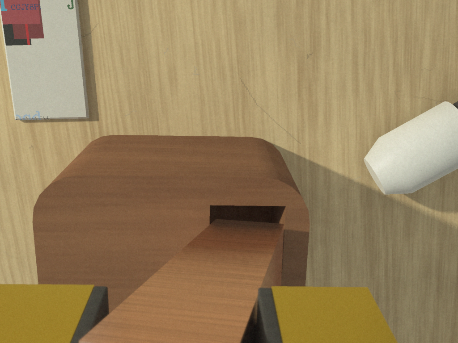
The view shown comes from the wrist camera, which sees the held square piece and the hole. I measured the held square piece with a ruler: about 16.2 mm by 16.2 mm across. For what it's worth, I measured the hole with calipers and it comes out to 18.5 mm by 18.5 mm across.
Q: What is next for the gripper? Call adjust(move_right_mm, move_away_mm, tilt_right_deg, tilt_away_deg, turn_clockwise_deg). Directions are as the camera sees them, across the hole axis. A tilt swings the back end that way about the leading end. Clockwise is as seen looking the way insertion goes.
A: adjust(0.0, -1.3, 10, 13, 0)
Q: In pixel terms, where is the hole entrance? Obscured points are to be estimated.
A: (246, 240)
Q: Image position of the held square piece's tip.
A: (248, 254)
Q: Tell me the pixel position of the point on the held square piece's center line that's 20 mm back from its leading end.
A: (235, 278)
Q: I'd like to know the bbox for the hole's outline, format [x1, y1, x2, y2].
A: [208, 205, 285, 274]
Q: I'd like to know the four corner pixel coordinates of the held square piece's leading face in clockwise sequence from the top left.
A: (219, 221), (281, 225), (278, 287), (216, 281)
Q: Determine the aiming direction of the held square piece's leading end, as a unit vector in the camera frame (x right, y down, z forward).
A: [0.17, -0.09, 0.98]
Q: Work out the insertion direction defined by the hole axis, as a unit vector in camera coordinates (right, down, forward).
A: [-0.03, -0.29, 0.96]
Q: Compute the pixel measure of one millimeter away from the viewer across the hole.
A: 3.7
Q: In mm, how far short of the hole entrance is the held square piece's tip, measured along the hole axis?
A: 4.9 mm
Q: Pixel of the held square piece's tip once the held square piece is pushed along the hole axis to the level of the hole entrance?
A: (247, 245)
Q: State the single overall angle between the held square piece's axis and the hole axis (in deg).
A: 17
